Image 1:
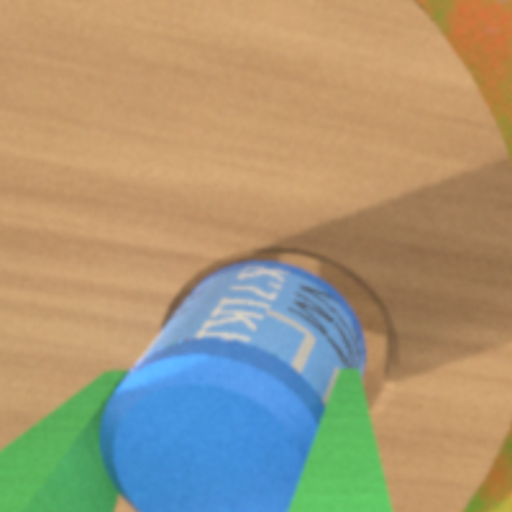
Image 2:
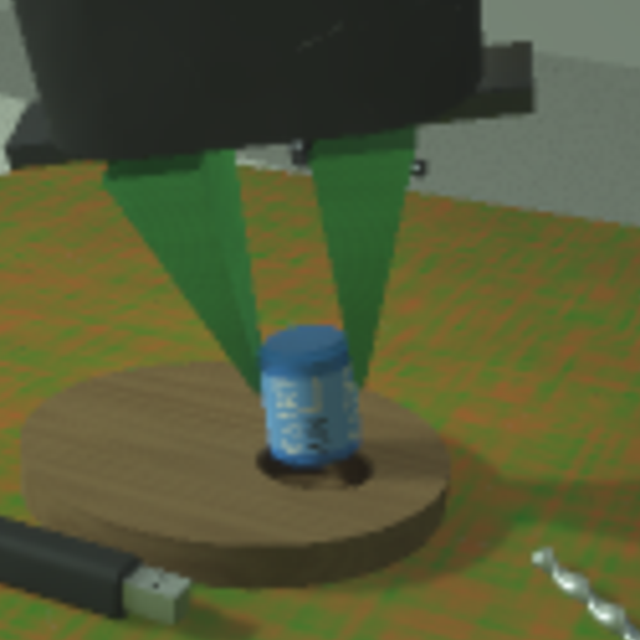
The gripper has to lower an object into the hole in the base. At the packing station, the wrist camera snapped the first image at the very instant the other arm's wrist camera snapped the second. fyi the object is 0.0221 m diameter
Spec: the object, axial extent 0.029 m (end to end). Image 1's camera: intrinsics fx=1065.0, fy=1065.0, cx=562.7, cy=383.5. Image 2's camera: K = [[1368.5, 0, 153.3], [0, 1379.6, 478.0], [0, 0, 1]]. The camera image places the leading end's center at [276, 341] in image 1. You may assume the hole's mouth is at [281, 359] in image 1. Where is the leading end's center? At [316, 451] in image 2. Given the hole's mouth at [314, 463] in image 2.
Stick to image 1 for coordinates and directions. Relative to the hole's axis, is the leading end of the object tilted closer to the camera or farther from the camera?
Closer

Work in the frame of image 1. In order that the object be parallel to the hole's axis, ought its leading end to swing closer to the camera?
No

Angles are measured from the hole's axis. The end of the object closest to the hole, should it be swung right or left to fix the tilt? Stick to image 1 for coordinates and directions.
It should be swung left.

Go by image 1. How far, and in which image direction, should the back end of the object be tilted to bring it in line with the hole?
10° to the right

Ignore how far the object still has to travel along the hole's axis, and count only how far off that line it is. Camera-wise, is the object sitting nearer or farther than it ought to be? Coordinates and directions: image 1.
nearer

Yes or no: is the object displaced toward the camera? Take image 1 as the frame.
Yes

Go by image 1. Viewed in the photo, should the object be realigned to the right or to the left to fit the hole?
Right

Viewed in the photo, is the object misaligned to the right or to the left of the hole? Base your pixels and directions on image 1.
Left
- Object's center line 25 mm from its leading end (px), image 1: [219, 446]
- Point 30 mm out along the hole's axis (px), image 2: [326, 345]
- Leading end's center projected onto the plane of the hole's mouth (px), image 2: [316, 458]
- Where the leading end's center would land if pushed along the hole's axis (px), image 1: [277, 335]
